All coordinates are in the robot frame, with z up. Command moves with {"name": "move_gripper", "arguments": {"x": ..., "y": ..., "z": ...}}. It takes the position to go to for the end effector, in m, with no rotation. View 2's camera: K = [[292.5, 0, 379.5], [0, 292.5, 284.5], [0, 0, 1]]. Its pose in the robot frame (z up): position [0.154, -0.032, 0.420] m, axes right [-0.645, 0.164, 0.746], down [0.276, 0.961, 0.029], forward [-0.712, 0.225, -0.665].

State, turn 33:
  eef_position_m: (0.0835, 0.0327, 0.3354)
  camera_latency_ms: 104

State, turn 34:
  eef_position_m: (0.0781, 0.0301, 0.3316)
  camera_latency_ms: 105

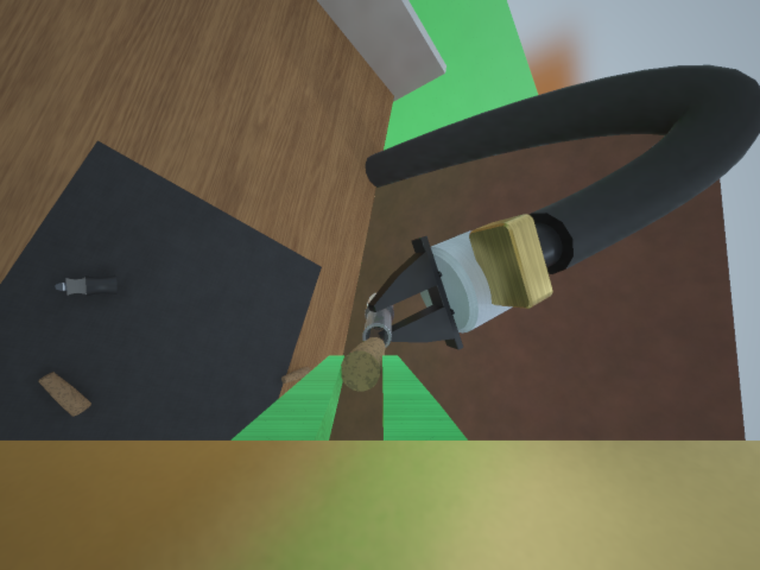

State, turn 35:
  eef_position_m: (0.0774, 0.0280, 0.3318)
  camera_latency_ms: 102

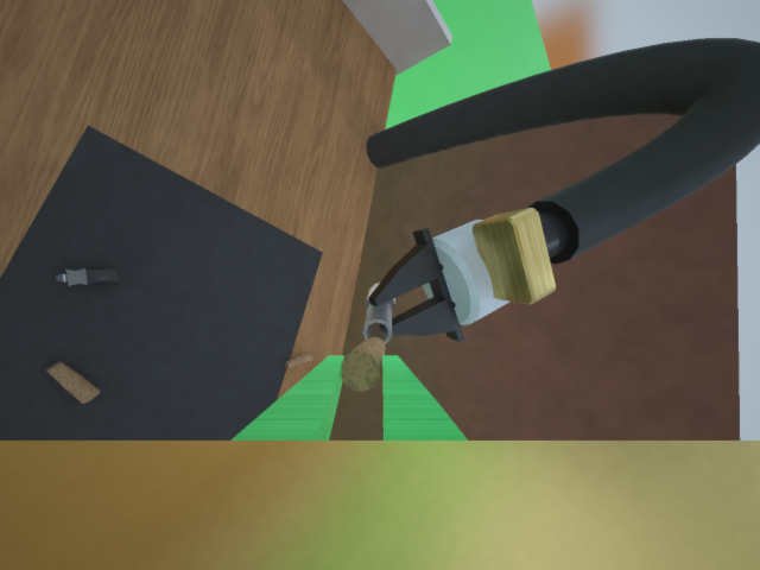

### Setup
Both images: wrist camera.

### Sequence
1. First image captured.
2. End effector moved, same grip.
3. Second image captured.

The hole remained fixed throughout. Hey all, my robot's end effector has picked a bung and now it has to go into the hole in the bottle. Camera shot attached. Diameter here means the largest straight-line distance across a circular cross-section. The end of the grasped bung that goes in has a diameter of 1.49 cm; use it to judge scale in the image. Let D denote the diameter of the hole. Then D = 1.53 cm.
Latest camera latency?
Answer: 102 ms
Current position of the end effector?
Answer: (0.0774, 0.0280, 0.3318)
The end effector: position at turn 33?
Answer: (0.0835, 0.0327, 0.3354)
